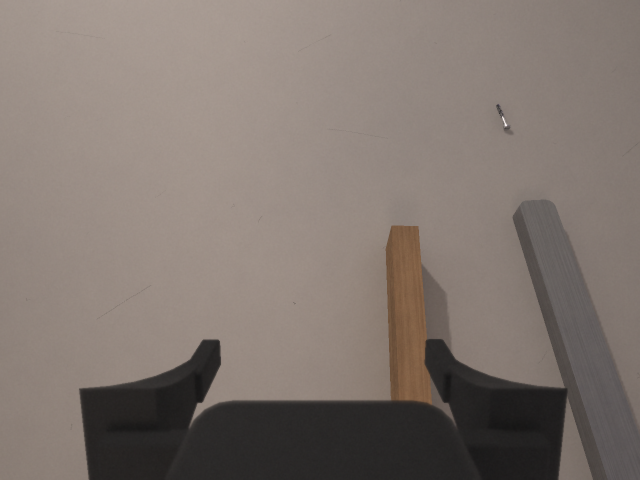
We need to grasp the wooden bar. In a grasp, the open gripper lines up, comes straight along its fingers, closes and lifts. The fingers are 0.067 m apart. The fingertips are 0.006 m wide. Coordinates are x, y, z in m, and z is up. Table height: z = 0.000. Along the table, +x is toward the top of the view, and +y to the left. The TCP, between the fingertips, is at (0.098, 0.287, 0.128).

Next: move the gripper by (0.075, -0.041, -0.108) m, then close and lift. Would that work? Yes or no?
Yes
